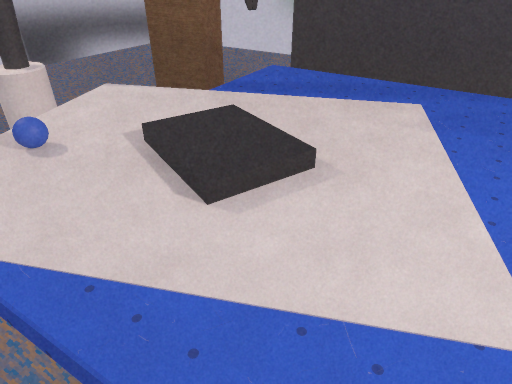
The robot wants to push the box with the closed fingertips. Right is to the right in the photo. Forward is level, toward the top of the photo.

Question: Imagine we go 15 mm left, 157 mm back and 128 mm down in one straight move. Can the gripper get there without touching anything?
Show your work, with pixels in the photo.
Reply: Path of the gripper's tip: (252, 9) to (237, 162)
Height above the table: 131 mm to 2 mm
After 172 mm, a finger hits the box at (239, 135).
Answer: No
